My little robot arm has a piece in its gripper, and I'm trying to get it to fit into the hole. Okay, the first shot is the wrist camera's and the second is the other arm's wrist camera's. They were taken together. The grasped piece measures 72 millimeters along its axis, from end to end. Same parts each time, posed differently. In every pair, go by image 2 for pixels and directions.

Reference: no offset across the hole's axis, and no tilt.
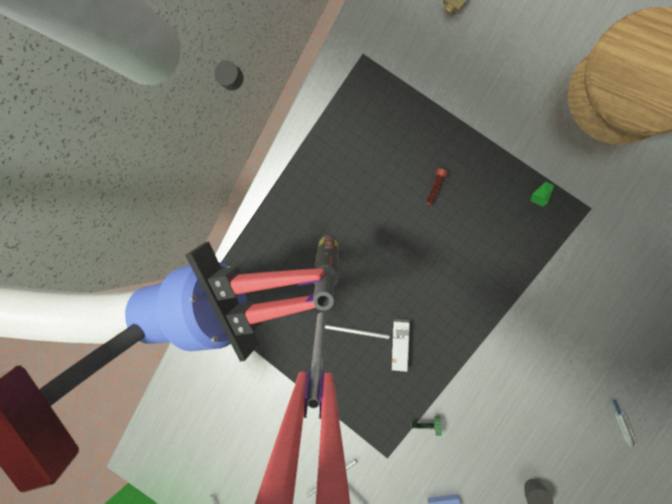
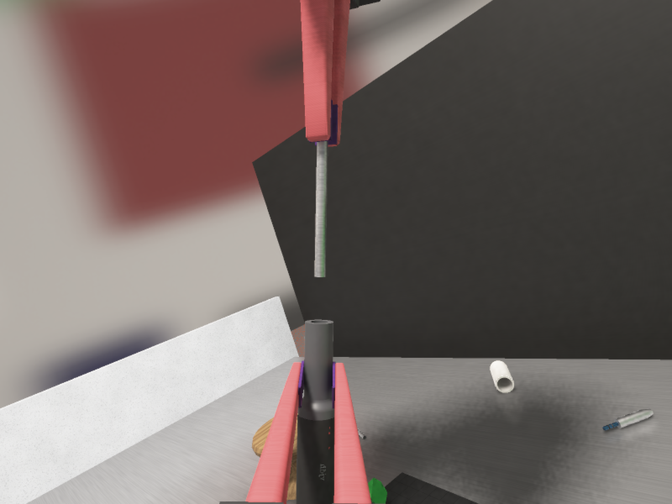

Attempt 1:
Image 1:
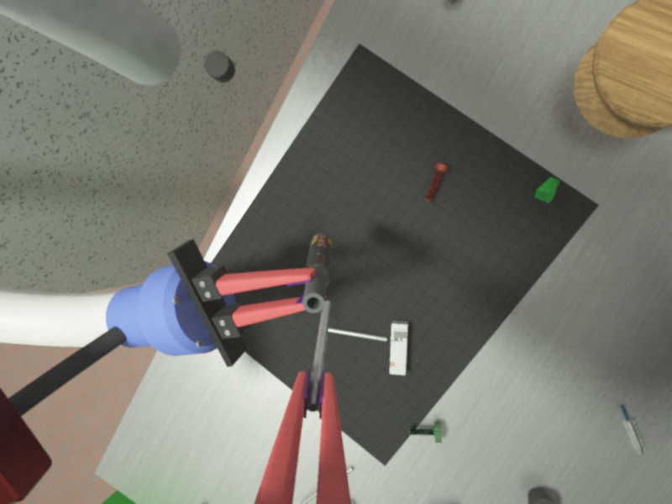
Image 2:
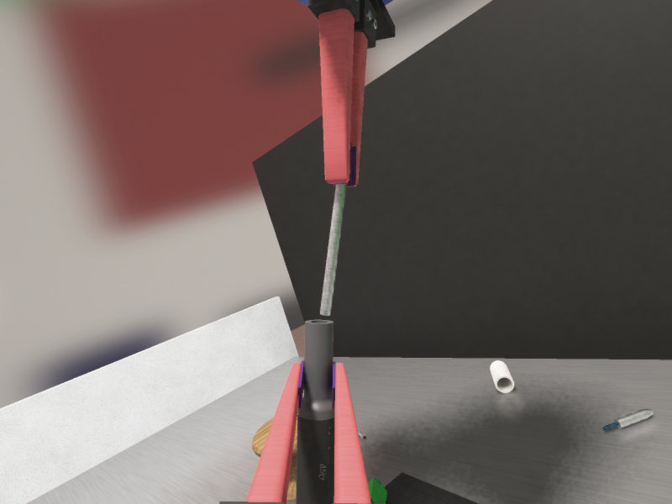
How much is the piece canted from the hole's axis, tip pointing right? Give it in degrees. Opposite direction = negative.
-6

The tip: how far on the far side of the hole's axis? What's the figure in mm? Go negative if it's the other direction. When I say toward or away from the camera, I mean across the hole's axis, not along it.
7

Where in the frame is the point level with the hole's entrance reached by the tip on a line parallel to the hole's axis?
(325, 319)

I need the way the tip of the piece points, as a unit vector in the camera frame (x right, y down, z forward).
[-0.13, 0.99, 0.07]

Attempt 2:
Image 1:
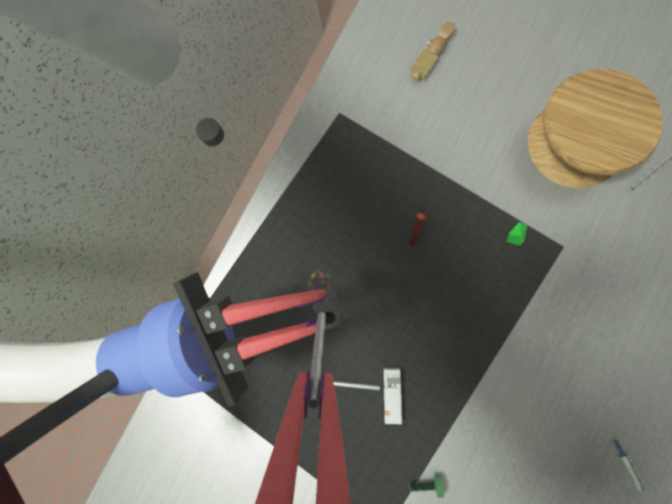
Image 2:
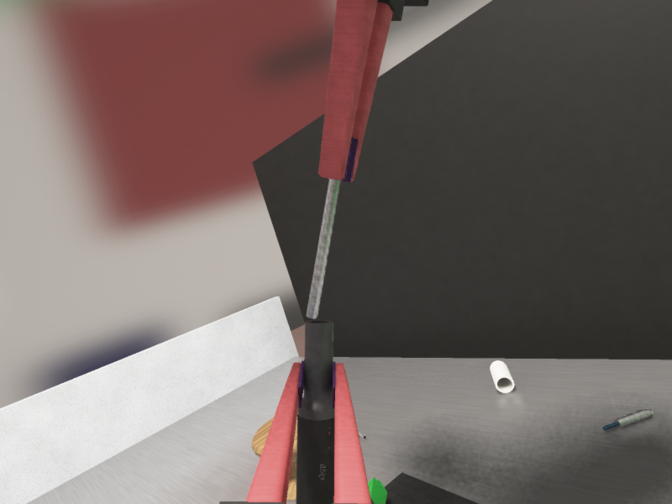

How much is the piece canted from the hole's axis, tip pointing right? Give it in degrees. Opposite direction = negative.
-8

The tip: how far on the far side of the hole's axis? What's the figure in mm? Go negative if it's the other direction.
-3

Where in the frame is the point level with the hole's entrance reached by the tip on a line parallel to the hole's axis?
(311, 322)

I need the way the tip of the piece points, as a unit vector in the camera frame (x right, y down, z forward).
[-0.17, 0.97, 0.14]

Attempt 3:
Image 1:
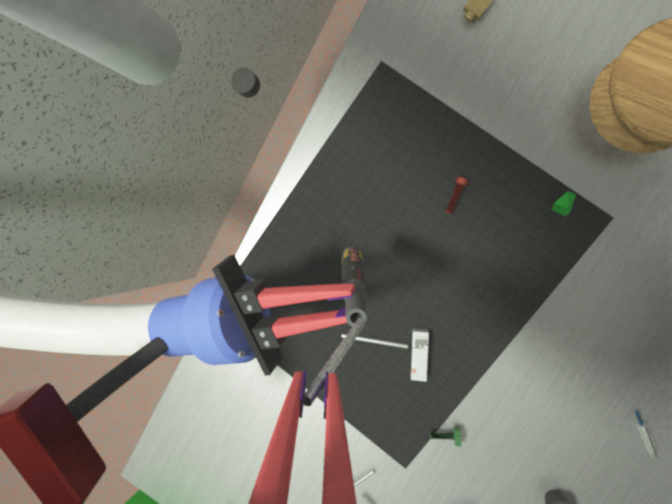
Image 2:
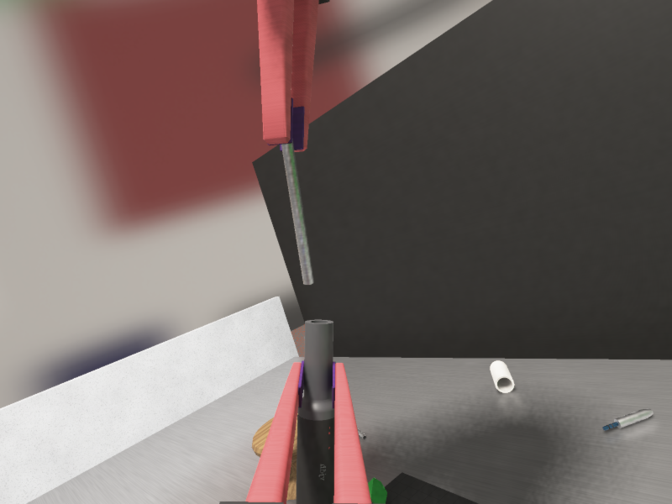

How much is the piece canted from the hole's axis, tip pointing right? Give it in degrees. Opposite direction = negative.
9

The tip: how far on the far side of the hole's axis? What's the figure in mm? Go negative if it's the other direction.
4

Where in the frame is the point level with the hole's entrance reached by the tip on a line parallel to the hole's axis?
(308, 320)

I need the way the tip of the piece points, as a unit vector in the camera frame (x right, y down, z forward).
[0.13, 0.95, 0.29]

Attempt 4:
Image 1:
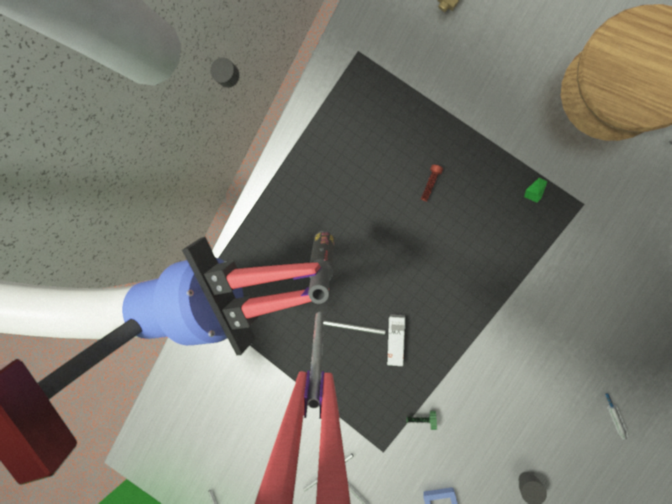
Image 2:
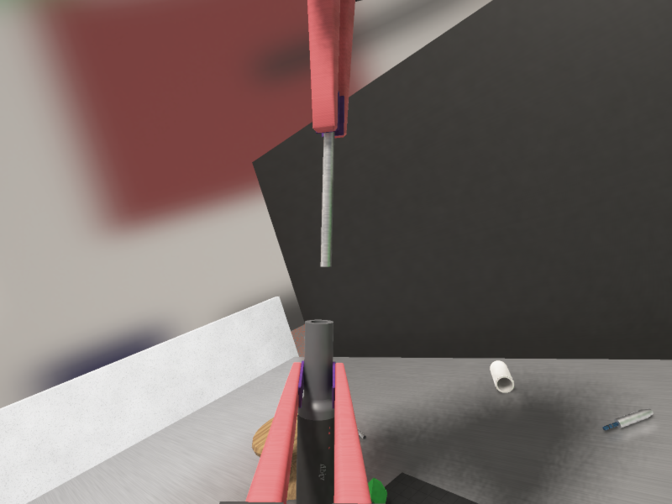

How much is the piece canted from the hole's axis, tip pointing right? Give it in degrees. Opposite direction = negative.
0

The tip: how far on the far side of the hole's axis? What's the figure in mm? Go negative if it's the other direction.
1

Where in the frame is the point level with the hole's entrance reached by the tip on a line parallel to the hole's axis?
(325, 321)

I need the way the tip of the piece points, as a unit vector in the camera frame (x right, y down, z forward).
[-0.02, 1.00, -0.03]
